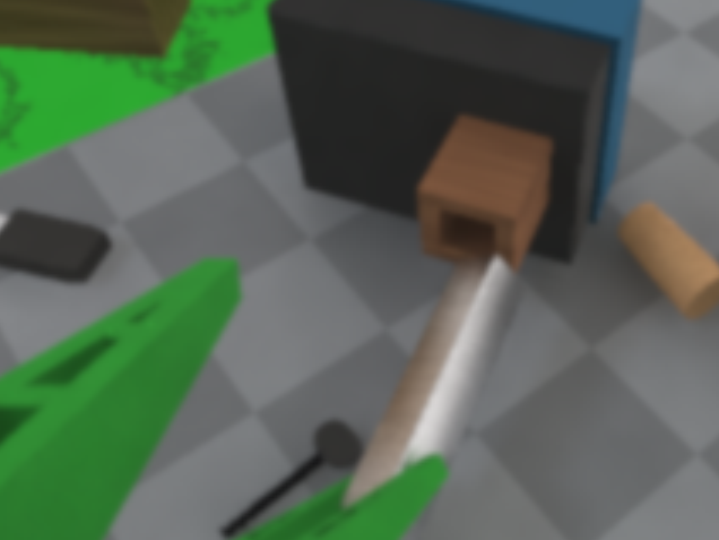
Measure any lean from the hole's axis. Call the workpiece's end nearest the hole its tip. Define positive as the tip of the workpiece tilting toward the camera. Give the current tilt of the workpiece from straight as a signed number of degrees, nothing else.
8

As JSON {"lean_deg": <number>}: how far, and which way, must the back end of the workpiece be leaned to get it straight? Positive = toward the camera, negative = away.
{"lean_deg": 8}

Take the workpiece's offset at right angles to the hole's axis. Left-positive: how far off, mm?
-10.7 mm

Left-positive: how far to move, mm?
10.7 mm

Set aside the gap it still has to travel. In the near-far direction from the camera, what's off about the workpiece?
It's too far from the camera.

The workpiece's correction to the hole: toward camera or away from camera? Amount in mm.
Toward camera, 6.0 mm.

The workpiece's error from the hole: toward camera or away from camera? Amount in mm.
Away from camera, 6.0 mm.
